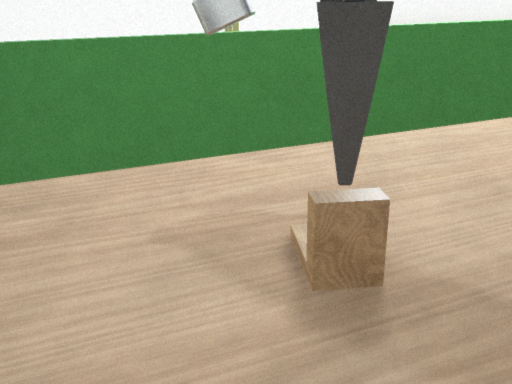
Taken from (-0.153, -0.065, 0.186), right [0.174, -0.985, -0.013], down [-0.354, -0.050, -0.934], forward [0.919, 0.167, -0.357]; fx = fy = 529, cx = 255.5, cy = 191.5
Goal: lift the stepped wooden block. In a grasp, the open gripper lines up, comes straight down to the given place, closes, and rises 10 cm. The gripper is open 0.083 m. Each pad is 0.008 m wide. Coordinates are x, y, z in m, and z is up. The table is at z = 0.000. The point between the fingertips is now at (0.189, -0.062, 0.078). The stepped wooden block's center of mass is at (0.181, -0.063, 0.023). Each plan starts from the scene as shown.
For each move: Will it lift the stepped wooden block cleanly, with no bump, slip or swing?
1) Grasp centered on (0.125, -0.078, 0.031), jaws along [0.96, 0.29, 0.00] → No
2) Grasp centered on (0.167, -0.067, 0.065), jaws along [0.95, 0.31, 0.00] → No
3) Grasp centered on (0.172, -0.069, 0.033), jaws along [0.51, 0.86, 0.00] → Yes
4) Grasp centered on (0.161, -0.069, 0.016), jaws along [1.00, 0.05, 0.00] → Yes
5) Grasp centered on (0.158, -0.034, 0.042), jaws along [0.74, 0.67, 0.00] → No
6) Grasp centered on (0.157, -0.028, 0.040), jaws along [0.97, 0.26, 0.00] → No
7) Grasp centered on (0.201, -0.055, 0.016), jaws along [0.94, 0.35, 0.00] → No
